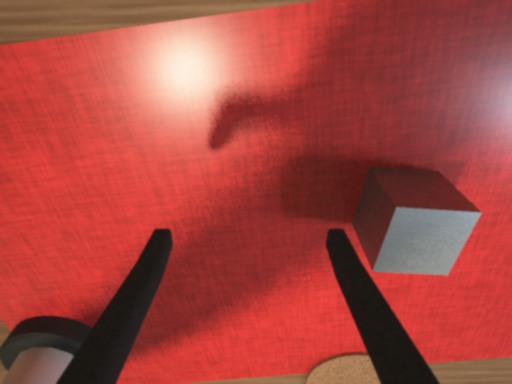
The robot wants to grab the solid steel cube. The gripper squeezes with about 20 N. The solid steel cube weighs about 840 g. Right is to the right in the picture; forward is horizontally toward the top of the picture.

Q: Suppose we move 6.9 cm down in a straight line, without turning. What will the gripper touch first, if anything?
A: Nothing
